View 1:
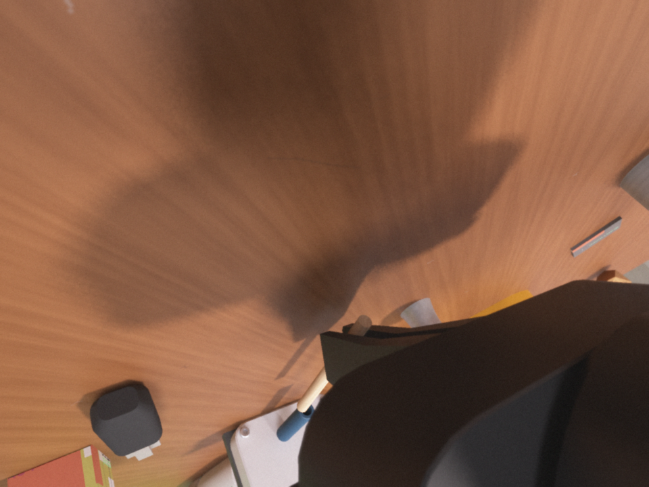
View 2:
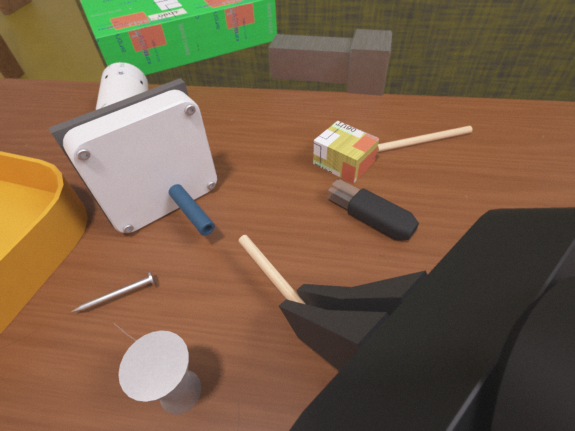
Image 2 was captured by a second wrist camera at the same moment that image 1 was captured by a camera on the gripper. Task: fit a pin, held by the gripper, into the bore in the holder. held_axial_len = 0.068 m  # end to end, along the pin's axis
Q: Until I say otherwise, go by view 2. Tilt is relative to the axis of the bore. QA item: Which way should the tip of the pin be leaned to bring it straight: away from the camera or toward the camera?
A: The tip should be leaned 4° away from the camera.
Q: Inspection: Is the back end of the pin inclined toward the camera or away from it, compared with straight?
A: The back end is inclined 4° away from the camera.
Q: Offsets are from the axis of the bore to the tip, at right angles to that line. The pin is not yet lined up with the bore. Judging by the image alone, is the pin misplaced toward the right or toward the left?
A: Toward the right
